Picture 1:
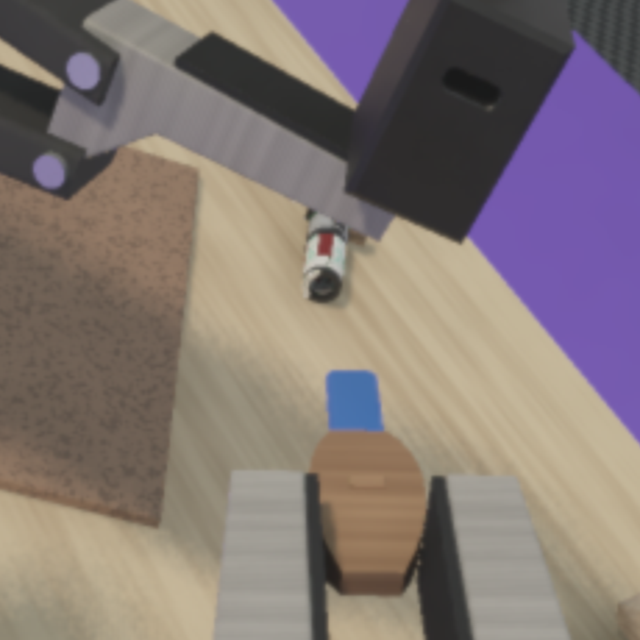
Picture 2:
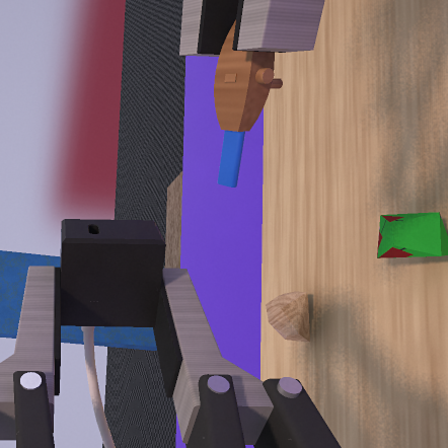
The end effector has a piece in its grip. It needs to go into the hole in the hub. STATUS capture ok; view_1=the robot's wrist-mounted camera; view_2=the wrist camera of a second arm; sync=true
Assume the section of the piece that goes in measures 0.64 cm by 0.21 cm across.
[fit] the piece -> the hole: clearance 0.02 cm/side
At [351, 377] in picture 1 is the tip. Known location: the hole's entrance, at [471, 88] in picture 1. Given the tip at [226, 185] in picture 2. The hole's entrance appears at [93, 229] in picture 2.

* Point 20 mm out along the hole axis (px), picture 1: [475, 159]
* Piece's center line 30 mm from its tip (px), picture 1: [367, 535]
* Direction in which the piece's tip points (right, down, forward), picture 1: [0.01, -0.67, 0.74]
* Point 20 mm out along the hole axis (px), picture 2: [98, 152]
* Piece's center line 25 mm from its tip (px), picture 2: [242, 79]
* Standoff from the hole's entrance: 12 mm
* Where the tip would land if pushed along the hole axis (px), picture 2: [218, 229]
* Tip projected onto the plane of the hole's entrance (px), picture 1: [355, 328]
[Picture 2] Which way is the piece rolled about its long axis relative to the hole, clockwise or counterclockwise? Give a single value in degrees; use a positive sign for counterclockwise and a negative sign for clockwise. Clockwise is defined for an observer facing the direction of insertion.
20.9
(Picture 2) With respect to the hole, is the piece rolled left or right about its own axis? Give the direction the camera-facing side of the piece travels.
Right
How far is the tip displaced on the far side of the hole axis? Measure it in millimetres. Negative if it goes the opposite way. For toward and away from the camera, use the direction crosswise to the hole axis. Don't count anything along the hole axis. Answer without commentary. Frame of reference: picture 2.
9
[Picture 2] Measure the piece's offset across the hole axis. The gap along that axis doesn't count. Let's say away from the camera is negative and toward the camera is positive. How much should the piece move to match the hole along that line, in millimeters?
+9 mm
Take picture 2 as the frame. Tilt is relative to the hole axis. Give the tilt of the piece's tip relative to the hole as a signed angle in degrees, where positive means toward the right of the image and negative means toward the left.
+1.5°
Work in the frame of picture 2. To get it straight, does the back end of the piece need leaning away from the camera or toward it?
Toward the camera
